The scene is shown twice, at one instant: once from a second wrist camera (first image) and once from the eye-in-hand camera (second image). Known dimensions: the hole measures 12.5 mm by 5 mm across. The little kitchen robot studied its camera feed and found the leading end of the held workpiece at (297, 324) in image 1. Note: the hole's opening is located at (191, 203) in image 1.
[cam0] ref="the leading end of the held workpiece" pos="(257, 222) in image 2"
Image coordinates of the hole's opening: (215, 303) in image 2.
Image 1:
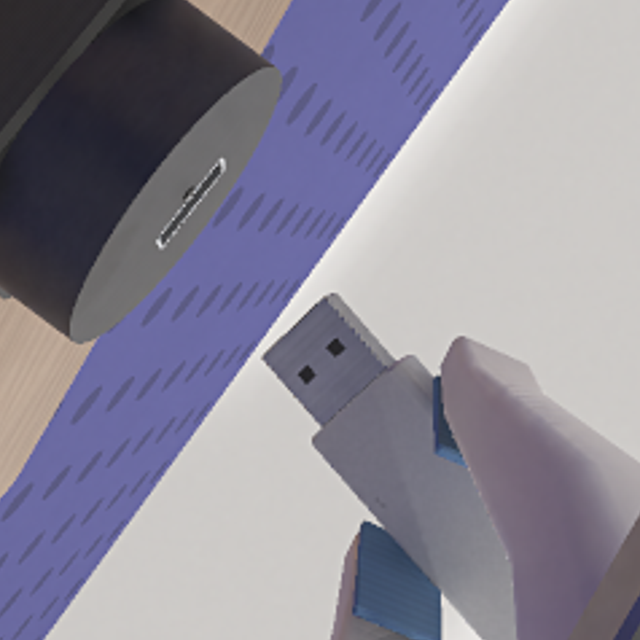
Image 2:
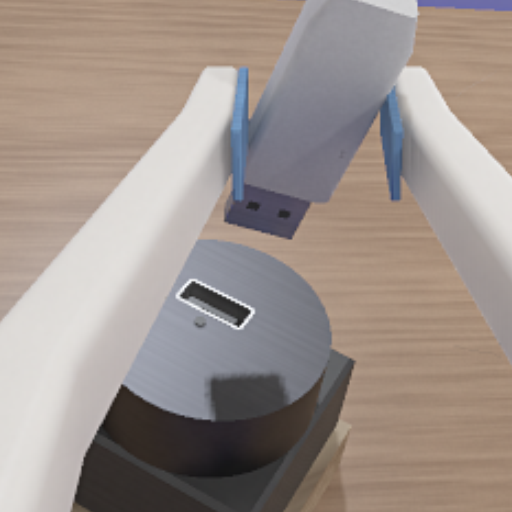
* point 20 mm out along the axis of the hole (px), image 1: (319, 299)
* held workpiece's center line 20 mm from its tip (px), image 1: (401, 443)
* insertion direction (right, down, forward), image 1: [-0.80, -0.60, 0.00]
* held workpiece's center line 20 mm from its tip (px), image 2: (299, 140)
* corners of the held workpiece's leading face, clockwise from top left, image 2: (224, 203), (291, 221), (291, 241), (222, 223)
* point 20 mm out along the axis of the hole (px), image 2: (231, 218)
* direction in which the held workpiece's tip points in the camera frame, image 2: [-0.35, 0.73, 0.59]
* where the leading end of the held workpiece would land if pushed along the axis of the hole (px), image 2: (241, 304)
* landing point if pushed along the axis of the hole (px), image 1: (174, 231)

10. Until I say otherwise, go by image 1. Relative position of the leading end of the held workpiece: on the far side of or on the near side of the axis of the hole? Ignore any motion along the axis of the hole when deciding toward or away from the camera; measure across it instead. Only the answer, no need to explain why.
far side

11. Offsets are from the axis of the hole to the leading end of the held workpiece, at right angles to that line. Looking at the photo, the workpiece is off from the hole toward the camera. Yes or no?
No

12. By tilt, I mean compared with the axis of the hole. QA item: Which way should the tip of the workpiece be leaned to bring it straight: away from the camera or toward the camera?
The tip should be leaned 2° toward the camera.

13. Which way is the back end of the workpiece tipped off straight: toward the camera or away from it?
The back end is tipped toward the camera.

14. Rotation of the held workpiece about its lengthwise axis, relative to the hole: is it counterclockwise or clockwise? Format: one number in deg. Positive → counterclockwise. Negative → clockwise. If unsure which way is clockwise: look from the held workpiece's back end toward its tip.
27

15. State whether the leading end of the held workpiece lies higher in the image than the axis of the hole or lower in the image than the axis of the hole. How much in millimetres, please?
4.1 mm lower
